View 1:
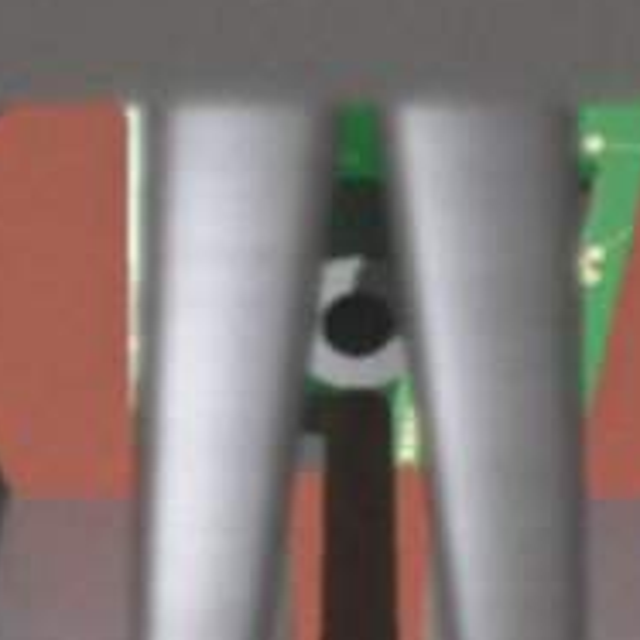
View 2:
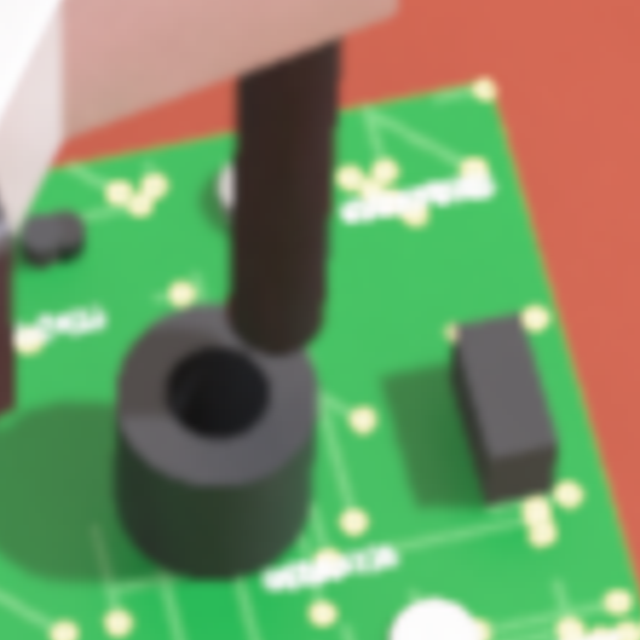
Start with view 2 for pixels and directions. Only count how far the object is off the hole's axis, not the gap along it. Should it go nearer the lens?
Yes
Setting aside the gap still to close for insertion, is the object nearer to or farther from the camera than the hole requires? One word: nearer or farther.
farther
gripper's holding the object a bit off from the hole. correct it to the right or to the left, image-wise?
to the left
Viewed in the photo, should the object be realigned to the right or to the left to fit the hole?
Left
